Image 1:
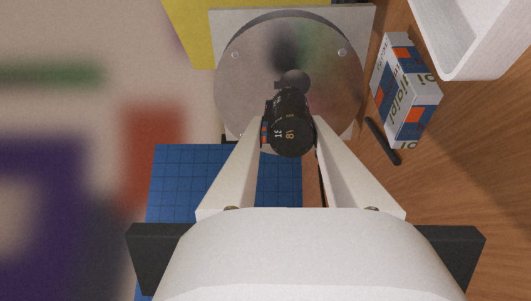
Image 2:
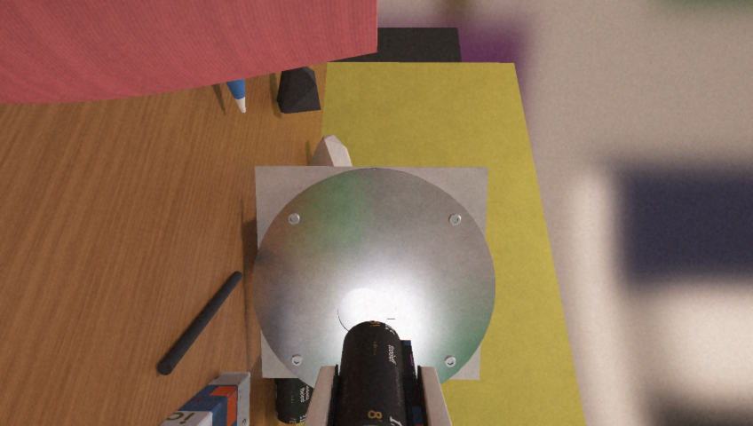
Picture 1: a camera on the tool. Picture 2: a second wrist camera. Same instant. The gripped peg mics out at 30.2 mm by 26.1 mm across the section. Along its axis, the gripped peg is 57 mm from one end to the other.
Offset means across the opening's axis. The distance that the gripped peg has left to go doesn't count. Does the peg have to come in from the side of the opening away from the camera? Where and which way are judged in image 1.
No
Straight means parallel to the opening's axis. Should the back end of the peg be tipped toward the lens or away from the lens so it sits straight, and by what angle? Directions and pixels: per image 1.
Away from the lens, 9°
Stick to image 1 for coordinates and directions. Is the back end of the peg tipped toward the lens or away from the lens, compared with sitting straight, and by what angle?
Toward the lens, 9°
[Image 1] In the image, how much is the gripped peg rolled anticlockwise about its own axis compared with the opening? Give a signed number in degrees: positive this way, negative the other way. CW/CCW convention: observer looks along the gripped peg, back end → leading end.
0
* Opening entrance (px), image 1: x=294, y=84
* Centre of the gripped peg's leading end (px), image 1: x=289, y=103
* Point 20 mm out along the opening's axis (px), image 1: x=295, y=96
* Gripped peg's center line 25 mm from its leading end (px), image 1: x=290, y=116
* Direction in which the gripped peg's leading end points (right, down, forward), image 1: [0.05, -0.49, 0.87]
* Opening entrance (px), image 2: x=362, y=312
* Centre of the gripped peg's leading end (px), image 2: x=372, y=344
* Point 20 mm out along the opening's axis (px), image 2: x=361, y=328
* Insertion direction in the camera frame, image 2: [0.01, -0.13, 0.99]
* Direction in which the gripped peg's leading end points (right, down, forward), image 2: [0.00, -0.28, 0.96]
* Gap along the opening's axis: 34 mm
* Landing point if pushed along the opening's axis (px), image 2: x=373, y=315
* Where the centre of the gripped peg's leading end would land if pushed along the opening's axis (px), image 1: x=288, y=83
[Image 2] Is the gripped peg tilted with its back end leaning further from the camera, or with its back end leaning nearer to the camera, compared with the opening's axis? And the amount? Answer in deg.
Further, 9 degrees
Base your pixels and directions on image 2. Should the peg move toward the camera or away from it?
toward
